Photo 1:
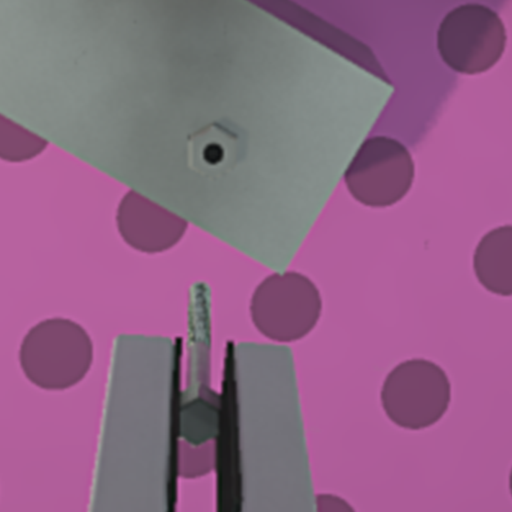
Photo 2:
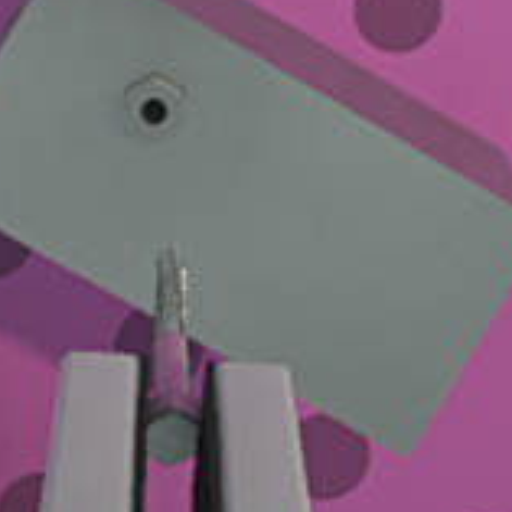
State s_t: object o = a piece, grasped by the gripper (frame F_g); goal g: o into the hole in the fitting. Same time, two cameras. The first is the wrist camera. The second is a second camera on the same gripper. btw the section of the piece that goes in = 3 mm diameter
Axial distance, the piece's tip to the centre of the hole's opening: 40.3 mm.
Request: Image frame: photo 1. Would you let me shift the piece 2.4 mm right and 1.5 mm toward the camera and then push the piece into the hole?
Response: Yes. It's already straight, so go ahead.
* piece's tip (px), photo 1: [200, 291]
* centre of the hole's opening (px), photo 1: [213, 153]
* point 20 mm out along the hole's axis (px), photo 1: [215, 207]
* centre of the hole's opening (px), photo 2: [154, 111]
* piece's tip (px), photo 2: [169, 260]
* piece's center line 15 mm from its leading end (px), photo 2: [170, 354]
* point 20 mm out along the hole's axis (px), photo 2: [151, 181]
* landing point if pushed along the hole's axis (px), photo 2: [170, 100]
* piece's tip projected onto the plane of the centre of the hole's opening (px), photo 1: [200, 162]
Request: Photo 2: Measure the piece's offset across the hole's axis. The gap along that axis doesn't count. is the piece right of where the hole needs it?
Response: yes
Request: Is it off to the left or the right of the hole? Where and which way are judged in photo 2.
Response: right
